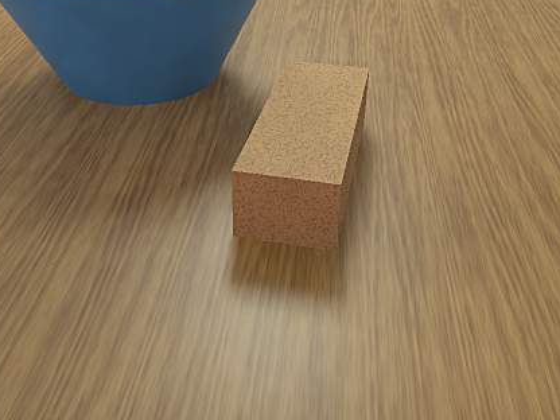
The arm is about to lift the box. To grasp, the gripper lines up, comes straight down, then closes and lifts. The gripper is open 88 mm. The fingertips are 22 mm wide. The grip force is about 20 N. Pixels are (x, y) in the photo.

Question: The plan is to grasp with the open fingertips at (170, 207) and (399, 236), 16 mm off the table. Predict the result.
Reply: It's held firmly, and lifts cleanly.
